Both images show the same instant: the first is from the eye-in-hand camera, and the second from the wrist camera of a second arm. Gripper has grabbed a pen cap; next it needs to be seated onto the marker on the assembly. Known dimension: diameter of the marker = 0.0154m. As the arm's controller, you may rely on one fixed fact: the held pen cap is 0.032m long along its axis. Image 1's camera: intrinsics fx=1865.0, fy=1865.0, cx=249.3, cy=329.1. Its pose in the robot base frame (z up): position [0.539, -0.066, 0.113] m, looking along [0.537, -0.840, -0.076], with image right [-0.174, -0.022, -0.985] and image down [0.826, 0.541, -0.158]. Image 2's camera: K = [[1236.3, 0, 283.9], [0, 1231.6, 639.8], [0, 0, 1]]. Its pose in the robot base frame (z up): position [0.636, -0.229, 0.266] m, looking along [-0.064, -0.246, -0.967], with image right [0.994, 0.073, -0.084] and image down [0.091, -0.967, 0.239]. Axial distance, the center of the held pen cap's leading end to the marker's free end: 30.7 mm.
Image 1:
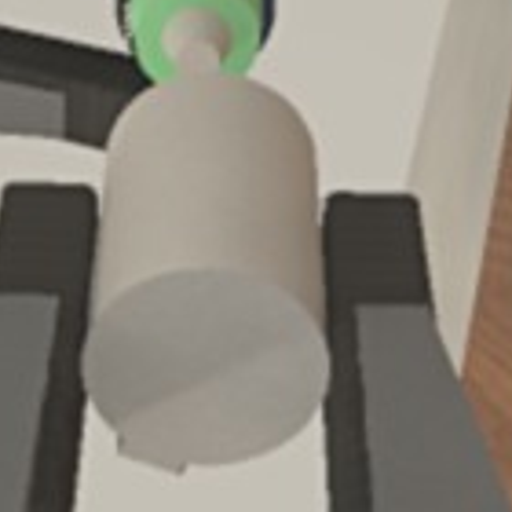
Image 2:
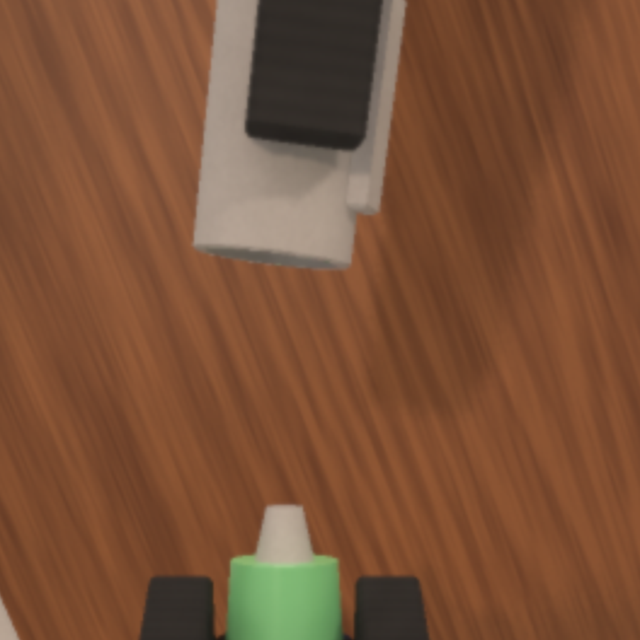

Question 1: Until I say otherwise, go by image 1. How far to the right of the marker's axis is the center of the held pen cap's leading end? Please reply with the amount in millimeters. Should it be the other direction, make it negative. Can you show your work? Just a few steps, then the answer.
Leading end at (211, 164), marker at (198, 61)
Gap along the axis ≈ 30.7 mm
Pushed straight on, it lands at (205, 48)
Its miss has a component of 7.3 px to the right
Scale that way ≈ 9.26 px/mm
Offset = 7.3 / 9.26 = 0.8 mm
Final answer: 0.8
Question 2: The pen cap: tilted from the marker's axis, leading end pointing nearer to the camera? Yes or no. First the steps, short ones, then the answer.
Leading end at (211, 164)
30 mm back along its center line: (206, 354)
If it were straight, that would be at (220, 317)
The difference has a component of 37.2 px further from the camera
At about 10.93 px/mm, that's 37.2 / 10.93 = 3.4 mm
Its back end leans asin(3.4 / 30) = 7° that way, so its leading end points nearer to the camera
Final answer: yes
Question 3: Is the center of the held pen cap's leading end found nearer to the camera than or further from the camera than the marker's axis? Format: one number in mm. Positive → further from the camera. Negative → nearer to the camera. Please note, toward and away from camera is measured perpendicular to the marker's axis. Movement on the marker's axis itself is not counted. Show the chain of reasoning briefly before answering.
Image 1: leading end at (211, 164), marker at (198, 61)
Image 2: leading end at (271, 258), marker at (284, 506)
Let g be the gap along the axis, d the offset away from image 1's camera, and s the offset to the right in image 1
s ≈ 0.8 mm
In image 1 it looks 9.5 mm out along the axis: 0.35 g + 0.93 d - 0.01 s = 9.5
In image 2 it looks 30.6 mm out along the axis: 1.0 g + 0.01 d + 0.08 s = 30.6
Solving: g = 30.5 mm, d = -1.3 mm
Final answer: -1.3
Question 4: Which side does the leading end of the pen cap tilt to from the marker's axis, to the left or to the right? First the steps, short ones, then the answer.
Leading end at (211, 164)
30 mm back along its center line: (206, 354)
If it were straight, that would be at (220, 317)
The difference has a component of 16.4 px to the left
At about 12.52 px/mm, that's 16.4 / 12.52 = 1.3 mm
Its back end leans asin(1.3 / 30) = 2° that way, so its leading end points to the right
Final answer: right
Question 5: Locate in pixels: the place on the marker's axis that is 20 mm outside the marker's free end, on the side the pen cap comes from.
(202, 134)
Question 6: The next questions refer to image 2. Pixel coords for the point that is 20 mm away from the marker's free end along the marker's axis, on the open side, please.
(284, 346)
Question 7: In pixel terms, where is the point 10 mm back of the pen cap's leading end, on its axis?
(281, 174)
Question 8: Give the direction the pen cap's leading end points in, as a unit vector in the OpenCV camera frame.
[-0.12, 0.97, 0.22]
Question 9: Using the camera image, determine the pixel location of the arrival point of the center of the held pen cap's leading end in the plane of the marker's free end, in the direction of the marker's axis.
(272, 506)
